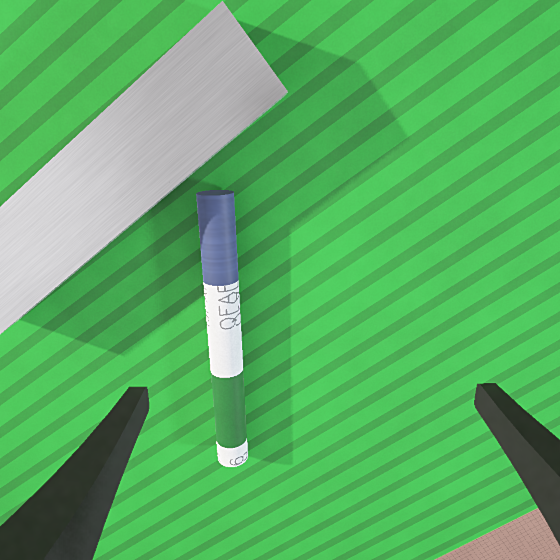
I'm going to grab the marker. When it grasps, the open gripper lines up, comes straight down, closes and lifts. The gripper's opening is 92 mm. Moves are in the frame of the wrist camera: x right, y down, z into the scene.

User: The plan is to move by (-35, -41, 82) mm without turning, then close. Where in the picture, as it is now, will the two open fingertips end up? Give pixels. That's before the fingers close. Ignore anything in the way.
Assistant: (124, 262) and (324, 260)

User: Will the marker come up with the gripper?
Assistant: Yes

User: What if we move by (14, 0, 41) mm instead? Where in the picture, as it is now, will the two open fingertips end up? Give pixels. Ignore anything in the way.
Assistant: (217, 367) and (464, 365)

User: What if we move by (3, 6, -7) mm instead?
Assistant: (152, 425) and (498, 421)
